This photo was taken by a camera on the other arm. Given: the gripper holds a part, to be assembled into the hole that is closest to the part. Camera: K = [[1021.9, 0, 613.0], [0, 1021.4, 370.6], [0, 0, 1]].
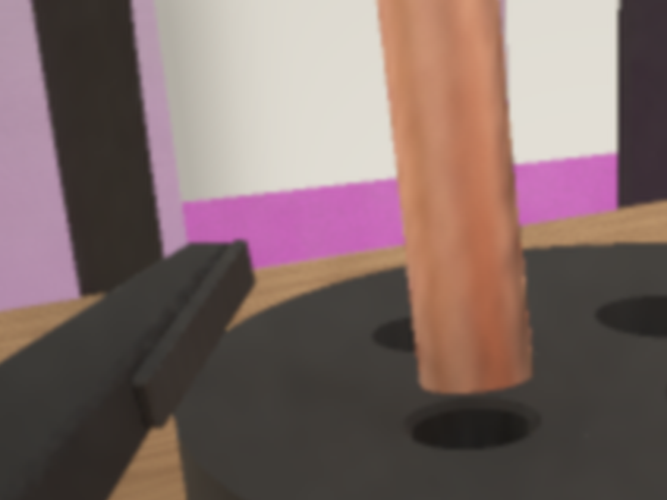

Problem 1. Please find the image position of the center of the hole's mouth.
[472, 422]

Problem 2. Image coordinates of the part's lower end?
[477, 378]

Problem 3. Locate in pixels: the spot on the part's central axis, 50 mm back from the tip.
[453, 145]

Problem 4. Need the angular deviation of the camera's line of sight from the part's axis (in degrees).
77°

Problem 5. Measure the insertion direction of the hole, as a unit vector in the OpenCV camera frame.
[-0.01, 0.94, 0.33]

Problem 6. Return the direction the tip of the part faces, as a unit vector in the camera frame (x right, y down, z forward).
[0.07, 0.97, 0.23]

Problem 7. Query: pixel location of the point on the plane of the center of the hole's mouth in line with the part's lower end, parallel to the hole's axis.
[479, 426]

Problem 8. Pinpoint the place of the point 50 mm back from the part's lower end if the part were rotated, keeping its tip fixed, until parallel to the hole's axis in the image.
[467, 146]

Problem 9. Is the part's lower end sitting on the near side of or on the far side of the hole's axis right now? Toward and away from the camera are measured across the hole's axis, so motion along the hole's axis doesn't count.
Near side

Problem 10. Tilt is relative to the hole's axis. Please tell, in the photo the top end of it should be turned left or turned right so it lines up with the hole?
right

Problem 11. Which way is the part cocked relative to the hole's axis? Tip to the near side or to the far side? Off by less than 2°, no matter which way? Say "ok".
Near side

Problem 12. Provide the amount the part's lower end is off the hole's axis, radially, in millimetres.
3 mm
